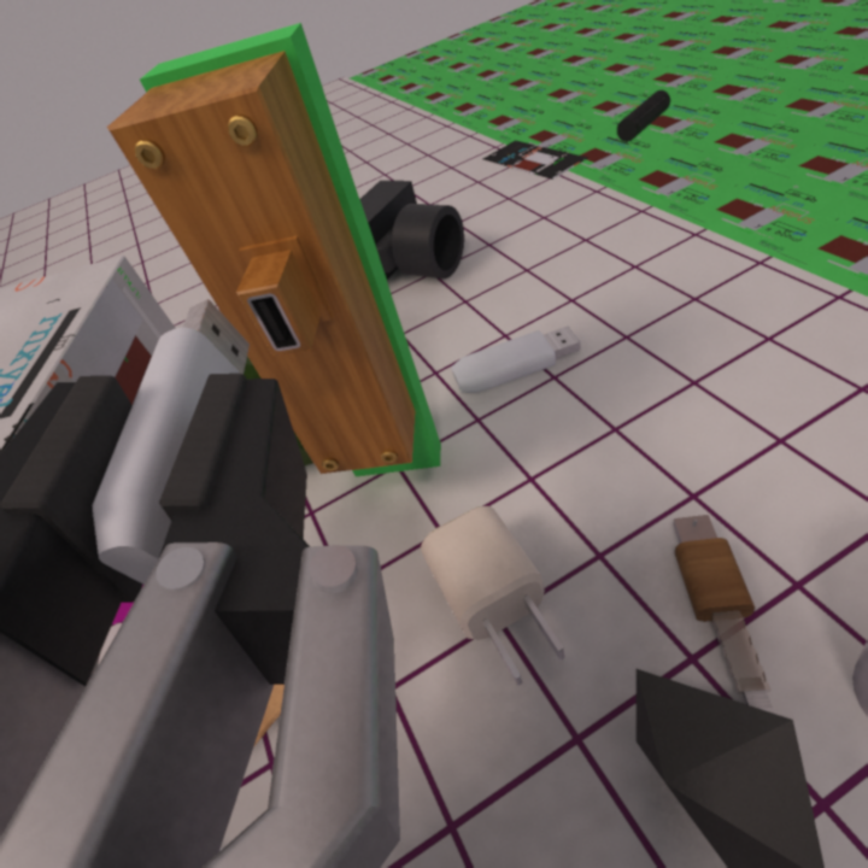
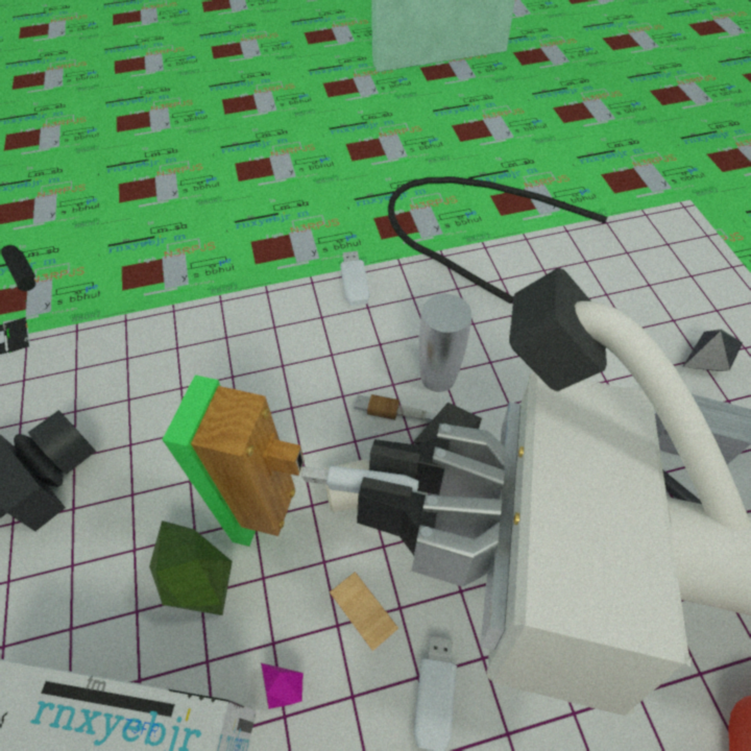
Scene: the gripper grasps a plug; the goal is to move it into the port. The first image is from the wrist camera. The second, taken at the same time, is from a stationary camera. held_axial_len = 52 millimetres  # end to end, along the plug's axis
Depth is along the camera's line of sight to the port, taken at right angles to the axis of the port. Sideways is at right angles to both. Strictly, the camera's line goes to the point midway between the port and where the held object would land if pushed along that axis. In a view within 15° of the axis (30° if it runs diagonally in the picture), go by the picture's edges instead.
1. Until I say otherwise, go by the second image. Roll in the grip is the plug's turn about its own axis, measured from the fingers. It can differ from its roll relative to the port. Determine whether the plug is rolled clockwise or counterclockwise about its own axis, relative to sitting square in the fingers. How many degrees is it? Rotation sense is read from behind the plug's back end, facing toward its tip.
23° counterclockwise
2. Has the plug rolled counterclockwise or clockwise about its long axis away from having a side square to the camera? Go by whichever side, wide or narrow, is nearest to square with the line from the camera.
clockwise
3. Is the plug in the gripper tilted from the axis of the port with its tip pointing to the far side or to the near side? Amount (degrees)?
3° to the near side
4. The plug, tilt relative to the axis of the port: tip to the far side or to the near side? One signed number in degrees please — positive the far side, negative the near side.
-3
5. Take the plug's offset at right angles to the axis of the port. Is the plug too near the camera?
Yes
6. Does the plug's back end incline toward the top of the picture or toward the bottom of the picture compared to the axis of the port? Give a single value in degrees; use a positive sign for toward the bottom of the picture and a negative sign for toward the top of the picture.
-5
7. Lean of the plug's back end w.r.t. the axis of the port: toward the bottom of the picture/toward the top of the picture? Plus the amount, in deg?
5° up
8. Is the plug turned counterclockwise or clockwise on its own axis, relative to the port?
counterclockwise
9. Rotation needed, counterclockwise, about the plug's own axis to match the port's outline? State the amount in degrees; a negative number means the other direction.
-11
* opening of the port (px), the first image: x=274, y=323
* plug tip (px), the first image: x=220, y=326
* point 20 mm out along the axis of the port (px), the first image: x=250, y=392
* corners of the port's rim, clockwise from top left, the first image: x=249, y=300, x=272, y=295, x=298, y=345, x=277, y=348
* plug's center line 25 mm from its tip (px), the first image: x=194, y=420
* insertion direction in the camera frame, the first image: [0.02, -0.74, 0.67]
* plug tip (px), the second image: x=303, y=474
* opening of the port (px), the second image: x=299, y=461
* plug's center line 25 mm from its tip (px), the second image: x=357, y=481
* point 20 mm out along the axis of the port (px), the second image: x=340, y=470
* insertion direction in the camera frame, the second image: [-0.97, -0.20, 0.15]
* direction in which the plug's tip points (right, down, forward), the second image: [-0.99, -0.12, 0.08]
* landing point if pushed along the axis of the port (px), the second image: x=293, y=471
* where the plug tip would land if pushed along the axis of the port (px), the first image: x=228, y=310
